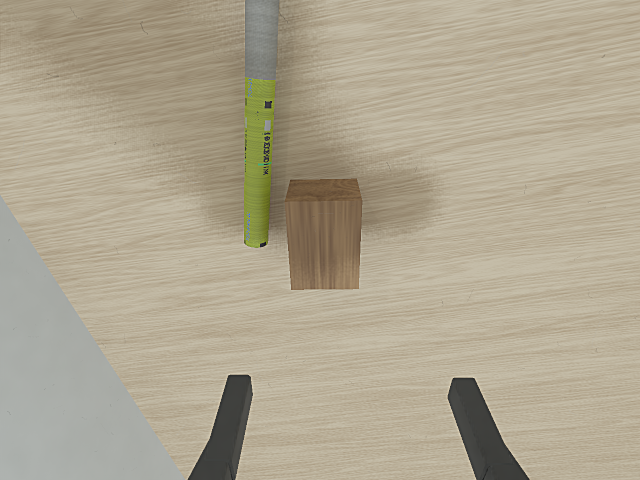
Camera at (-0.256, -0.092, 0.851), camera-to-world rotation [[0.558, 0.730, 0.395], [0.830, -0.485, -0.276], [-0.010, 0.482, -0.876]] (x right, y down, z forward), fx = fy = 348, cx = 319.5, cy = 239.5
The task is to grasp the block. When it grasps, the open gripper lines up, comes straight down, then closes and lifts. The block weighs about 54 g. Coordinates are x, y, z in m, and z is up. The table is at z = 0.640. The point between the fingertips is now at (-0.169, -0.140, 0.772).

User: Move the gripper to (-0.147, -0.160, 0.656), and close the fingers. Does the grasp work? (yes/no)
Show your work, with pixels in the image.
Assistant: Open fingertips: (280, 267) and (379, 268)
Their height above the table: 0.016 m
Way in: clear.
The fingers overlap it by 0.020 m from their tips.
Width at the pads: 0.042 m
Once gripped, the pads press on it head-on.
Weight: about 54 g
Center of mass: (324, 233), 0.028 m horizontally from the middle of where it's gripped
The pads can hold that.
Answer: yes

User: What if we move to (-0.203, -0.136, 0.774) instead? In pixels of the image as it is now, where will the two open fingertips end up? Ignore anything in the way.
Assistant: (186, 318) and (414, 321)

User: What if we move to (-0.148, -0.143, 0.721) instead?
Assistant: (292, 322) and (426, 324)

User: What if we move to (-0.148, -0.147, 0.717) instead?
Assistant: (286, 320) and (417, 321)

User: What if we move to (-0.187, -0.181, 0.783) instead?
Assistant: (108, 429) and (314, 432)

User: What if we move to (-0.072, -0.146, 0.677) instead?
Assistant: (359, 351) and (455, 352)
